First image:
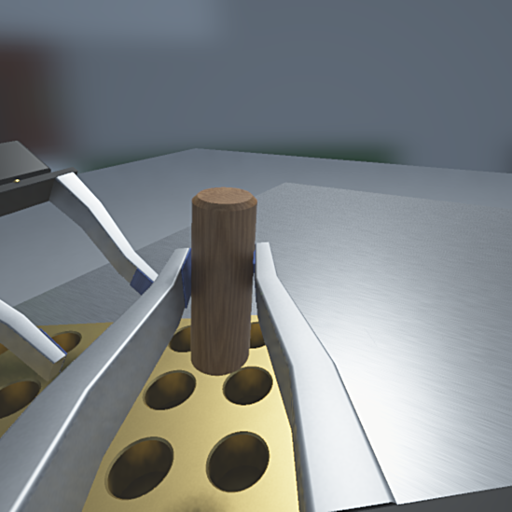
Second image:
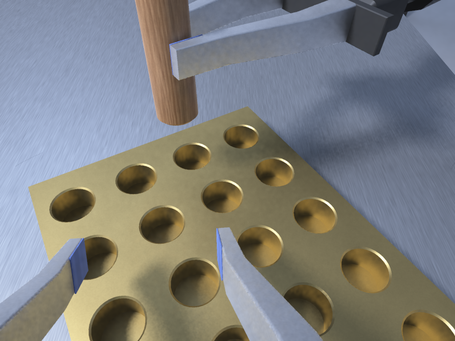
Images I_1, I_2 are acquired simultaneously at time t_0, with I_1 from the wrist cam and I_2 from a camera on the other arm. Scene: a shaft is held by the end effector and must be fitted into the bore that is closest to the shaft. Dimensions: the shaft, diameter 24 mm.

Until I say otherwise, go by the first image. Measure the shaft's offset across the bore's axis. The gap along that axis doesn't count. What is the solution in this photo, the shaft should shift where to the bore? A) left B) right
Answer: B

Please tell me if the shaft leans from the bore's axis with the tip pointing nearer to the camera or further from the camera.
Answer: further

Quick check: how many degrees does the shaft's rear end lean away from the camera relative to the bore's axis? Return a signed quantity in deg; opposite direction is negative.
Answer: -2

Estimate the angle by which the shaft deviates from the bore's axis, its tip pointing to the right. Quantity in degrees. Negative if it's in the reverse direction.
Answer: -6

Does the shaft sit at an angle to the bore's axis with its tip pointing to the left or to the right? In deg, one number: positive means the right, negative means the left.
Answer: -6

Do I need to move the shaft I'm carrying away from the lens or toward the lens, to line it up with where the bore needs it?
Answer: I need to move it toward the lens.
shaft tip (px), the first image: [220, 357]
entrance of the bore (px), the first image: [238, 459]
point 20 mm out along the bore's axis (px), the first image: [234, 421]
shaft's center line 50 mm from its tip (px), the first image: [223, 249]
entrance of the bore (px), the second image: [192, 155]
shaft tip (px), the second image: [178, 115]
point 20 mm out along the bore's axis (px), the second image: [190, 134]
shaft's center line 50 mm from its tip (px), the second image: [165, 28]
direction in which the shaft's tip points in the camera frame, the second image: [0.02, 0.74, 0.67]
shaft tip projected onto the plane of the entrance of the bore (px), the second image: [183, 166]
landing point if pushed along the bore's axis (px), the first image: [227, 439]
